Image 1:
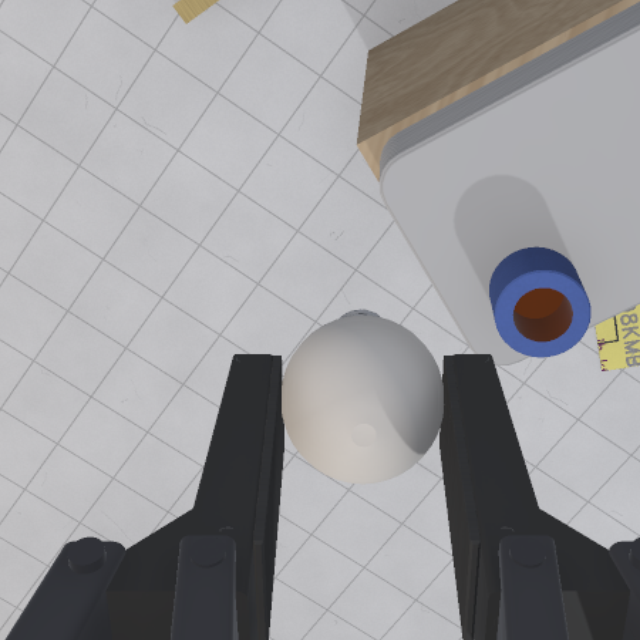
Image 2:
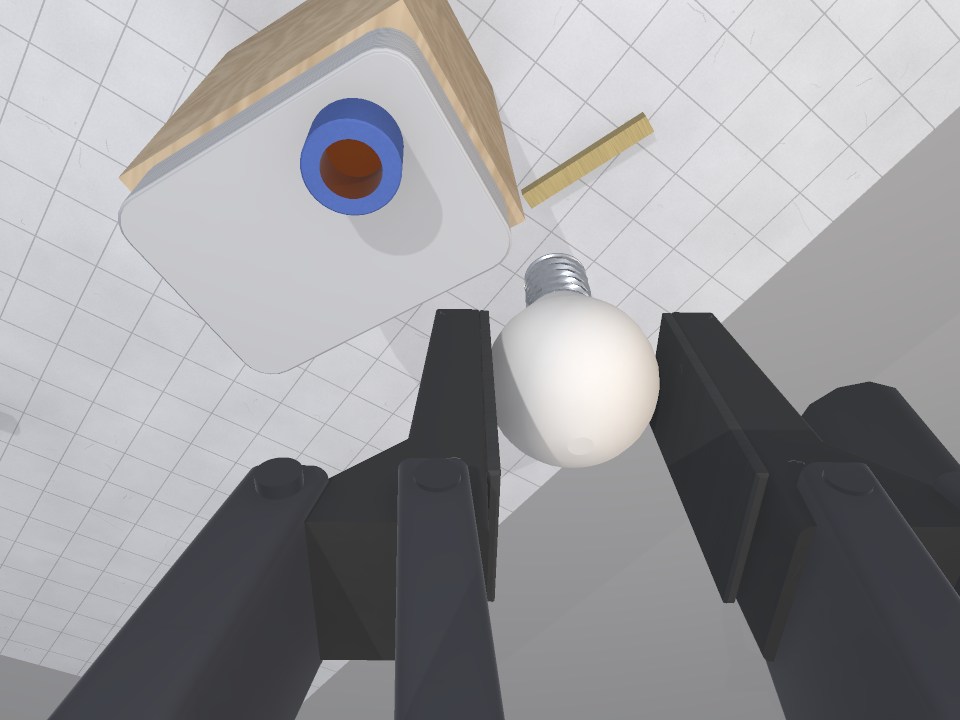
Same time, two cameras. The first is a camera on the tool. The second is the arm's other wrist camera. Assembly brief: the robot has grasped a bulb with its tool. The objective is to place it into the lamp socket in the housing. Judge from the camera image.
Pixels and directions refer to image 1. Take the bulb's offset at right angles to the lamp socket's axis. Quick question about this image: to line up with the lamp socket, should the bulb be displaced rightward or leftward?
It should be displaced rightward.
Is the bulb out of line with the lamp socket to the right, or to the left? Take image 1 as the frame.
left
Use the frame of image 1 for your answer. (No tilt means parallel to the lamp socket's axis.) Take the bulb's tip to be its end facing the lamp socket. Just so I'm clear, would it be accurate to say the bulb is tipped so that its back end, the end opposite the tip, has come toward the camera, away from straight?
Yes
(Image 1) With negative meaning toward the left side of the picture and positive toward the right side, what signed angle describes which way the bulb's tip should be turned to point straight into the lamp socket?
+3°
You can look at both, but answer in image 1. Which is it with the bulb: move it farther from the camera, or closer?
Move it farther from the camera, 14.8 mm.
